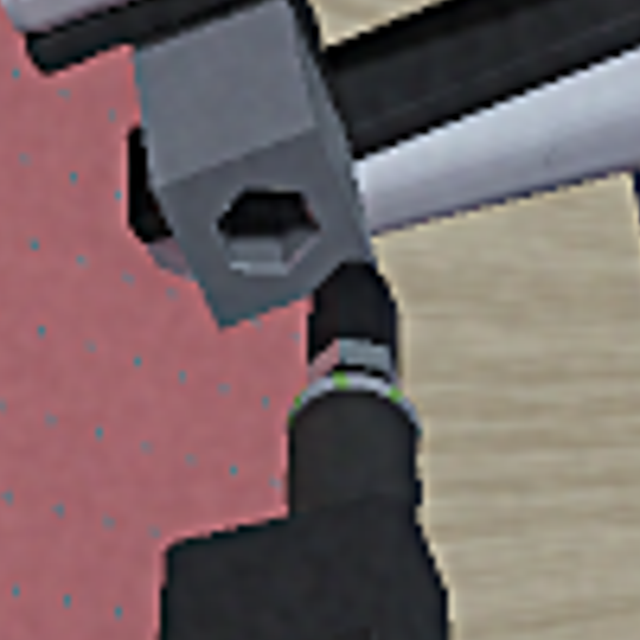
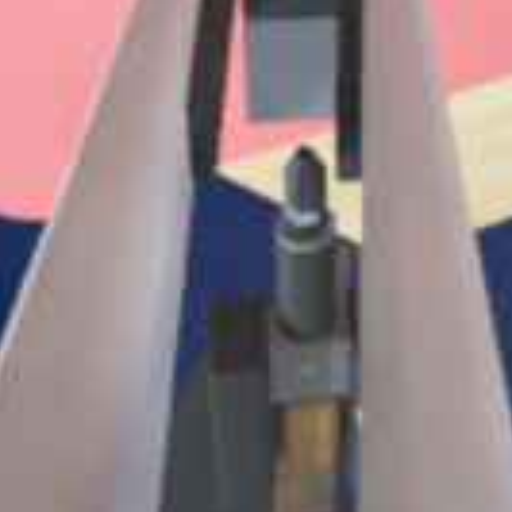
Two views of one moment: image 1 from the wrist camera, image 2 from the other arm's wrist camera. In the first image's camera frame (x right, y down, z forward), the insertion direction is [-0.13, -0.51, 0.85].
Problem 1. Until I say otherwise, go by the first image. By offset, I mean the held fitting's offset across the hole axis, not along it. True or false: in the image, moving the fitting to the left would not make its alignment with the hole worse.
True
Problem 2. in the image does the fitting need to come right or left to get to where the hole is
left
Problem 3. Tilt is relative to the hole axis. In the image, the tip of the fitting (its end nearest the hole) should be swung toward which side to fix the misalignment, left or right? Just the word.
left
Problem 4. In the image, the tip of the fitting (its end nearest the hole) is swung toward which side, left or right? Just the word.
right
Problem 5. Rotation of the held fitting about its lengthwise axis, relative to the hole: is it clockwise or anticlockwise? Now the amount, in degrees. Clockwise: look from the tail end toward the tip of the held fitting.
Clockwise, 3°
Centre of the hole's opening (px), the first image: (267, 230)
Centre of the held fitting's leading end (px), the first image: (354, 274)
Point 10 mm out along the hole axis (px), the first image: (291, 354)
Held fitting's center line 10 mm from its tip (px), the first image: (353, 413)
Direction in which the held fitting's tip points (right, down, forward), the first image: [0.00, -0.56, 0.83]
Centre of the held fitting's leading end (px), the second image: (304, 151)
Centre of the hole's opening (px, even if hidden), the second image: (292, 94)
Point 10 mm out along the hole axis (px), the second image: (294, 171)
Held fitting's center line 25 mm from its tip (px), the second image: (307, 303)
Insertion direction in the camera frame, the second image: [0.00, -0.84, -0.54]
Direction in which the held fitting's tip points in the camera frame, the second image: [0.01, -0.75, -0.66]
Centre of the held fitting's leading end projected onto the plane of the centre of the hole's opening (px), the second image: (303, 116)
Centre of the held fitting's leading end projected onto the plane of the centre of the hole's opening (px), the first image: (341, 221)
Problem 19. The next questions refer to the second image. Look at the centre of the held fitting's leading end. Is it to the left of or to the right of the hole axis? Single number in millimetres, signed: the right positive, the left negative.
1.1
